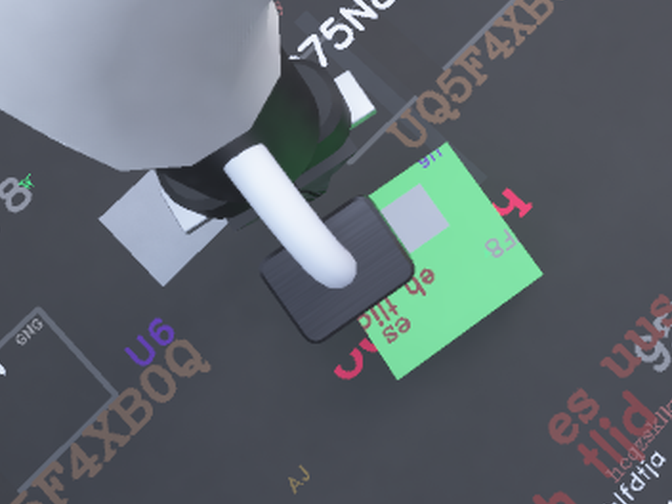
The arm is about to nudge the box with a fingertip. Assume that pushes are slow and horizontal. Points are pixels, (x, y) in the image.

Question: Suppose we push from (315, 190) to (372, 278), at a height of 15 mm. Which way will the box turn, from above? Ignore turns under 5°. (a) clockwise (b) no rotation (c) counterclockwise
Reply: c
